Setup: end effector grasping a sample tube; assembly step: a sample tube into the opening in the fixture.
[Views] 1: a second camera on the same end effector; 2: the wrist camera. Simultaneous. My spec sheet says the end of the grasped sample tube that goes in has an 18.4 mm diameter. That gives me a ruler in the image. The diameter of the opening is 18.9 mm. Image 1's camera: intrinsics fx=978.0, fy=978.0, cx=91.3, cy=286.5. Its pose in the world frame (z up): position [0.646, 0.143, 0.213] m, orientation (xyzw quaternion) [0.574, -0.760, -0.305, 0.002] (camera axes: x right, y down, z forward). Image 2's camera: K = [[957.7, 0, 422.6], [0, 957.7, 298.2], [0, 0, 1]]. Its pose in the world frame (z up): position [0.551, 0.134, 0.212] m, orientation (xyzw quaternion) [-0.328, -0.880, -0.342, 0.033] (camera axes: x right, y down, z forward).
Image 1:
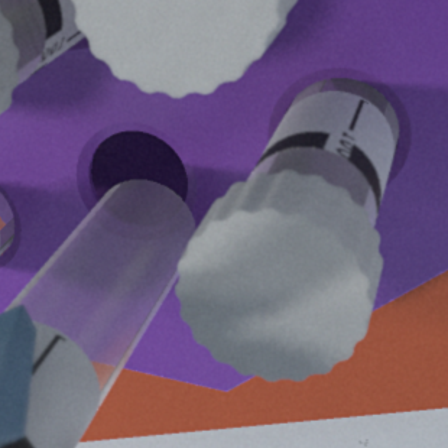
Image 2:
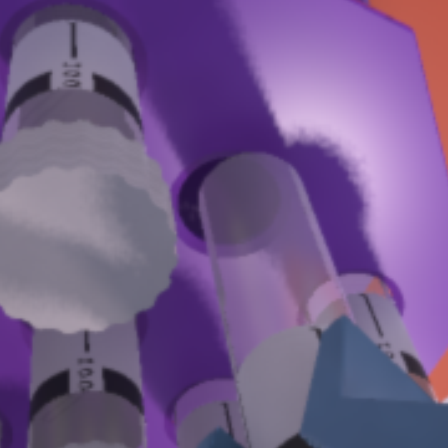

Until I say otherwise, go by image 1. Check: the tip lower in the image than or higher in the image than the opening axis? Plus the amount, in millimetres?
5 mm lower
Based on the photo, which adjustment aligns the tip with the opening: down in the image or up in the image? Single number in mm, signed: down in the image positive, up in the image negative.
-5
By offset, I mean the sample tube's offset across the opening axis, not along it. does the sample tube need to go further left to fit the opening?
yes
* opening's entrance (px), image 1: (135, 183)
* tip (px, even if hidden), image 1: (146, 226)
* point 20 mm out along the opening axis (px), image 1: (97, 229)
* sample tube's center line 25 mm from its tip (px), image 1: (98, 293)
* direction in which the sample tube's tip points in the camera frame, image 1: [0.35, -0.47, 0.81]
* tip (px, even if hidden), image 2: (251, 196)
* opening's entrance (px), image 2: (230, 206)
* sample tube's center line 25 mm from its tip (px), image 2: (274, 277)
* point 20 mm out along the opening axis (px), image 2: (246, 266)
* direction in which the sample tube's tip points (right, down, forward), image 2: [-0.28, -0.58, 0.76]
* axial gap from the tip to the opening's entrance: 7 mm
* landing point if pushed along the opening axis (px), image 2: (245, 177)
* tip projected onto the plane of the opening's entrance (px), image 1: (158, 210)
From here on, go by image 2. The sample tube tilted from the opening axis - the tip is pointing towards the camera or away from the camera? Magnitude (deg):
0.0 deg
